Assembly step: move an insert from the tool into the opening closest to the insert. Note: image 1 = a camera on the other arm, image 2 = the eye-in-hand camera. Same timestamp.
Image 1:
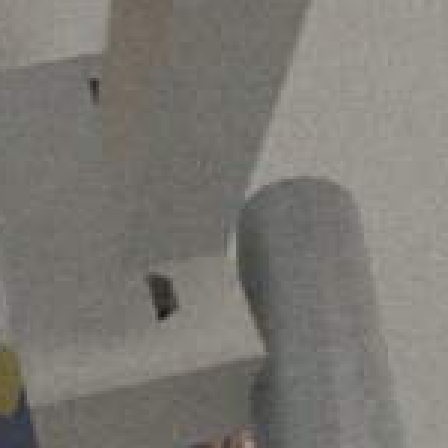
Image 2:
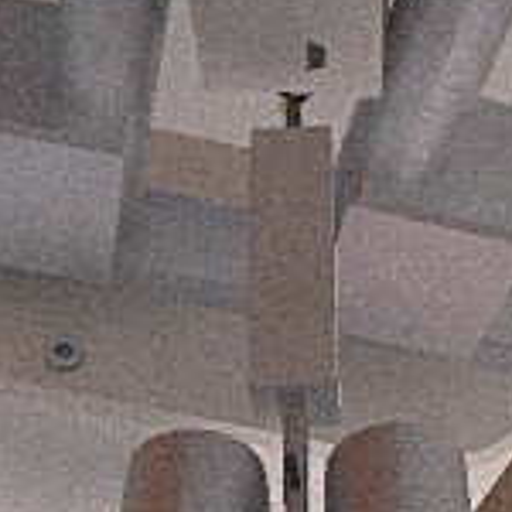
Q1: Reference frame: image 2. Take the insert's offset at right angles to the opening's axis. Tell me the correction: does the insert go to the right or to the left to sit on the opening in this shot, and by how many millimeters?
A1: To the right, 1.4 millimeters
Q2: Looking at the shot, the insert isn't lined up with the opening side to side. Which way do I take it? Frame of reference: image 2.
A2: Right
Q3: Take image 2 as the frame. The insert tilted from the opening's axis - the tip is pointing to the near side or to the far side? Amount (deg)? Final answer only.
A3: 2° to the near side
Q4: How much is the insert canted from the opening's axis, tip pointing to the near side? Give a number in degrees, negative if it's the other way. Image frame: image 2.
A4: 2
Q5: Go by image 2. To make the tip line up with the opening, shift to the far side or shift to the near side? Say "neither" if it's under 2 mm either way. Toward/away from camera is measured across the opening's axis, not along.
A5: neither
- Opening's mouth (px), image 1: (163, 294)
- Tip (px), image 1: (147, 244)
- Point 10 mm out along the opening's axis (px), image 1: (165, 222)
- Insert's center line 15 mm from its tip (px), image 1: (176, 114)
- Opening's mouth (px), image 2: (316, 57)
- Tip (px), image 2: (293, 113)
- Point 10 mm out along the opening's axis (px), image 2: (305, 132)
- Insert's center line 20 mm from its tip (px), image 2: (294, 290)
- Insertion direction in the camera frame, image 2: [0.08, -0.93, 0.36]
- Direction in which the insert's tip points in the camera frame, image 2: [-0.03, -0.95, 0.32]
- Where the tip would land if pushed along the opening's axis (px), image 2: (302, 56)
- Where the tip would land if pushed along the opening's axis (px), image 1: (147, 298)
